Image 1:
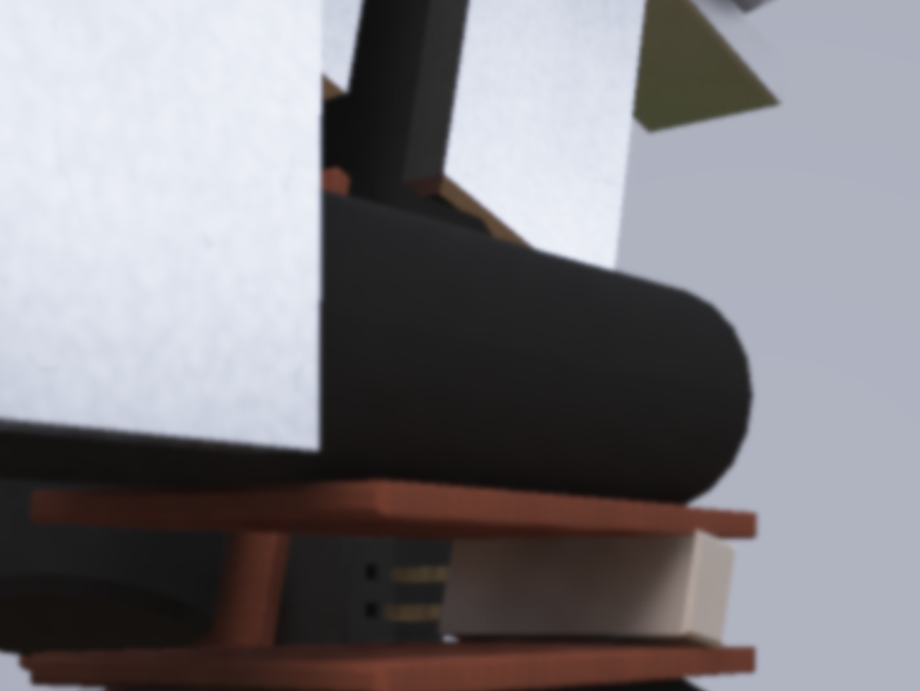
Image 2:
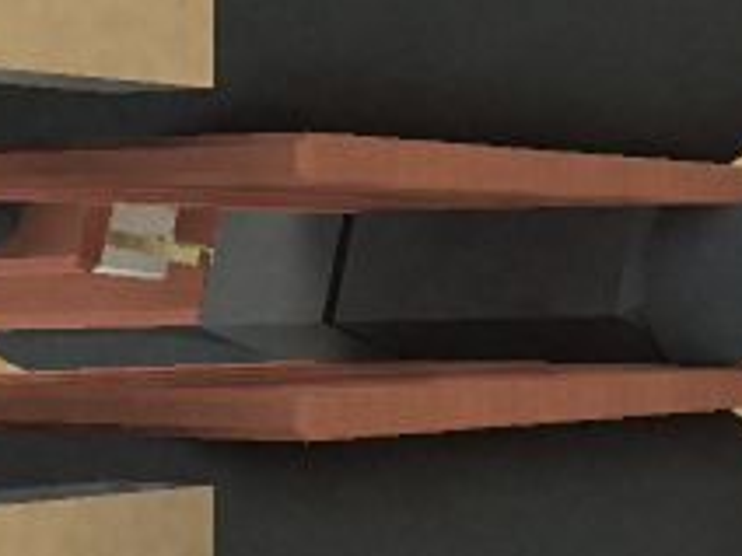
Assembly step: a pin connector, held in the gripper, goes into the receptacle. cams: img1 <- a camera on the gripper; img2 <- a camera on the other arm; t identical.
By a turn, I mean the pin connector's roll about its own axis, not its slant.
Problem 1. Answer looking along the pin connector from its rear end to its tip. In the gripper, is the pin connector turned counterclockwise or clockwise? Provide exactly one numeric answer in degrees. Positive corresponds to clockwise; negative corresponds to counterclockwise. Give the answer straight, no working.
13
